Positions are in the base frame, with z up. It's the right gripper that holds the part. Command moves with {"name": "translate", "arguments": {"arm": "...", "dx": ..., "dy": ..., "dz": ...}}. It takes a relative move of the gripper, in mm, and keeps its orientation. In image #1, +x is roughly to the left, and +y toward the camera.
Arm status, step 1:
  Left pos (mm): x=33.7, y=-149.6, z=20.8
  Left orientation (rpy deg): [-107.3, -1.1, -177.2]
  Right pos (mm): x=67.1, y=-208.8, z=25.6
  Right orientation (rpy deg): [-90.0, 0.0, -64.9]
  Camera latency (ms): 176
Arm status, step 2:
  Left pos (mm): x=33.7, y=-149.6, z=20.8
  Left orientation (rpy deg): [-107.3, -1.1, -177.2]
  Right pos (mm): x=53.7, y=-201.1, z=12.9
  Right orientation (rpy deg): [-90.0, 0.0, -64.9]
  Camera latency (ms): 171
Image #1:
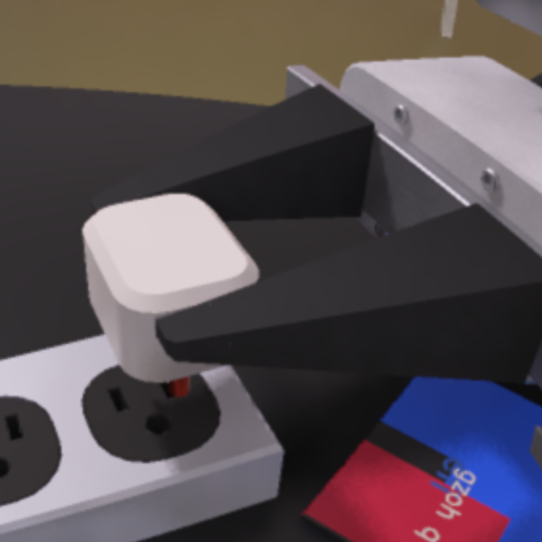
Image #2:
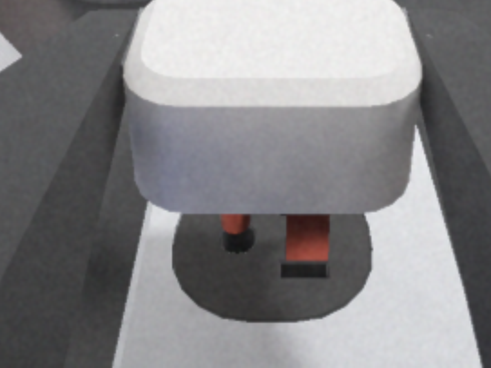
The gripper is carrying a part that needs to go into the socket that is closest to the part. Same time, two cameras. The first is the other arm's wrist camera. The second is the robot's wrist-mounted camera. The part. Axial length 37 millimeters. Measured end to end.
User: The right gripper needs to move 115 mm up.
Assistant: {"name": "translate", "arguments": {"arm": "right", "dx": 0.0, "dy": 0.0, "dz": 115.0}}
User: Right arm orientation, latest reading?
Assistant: [-90.0, 0.0, -64.9]
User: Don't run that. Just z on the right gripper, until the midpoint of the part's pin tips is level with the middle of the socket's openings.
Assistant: {"name": "translate", "arguments": {"arm": "right", "dx": 0.0, "dy": 0.0, "dz": -8.7}}
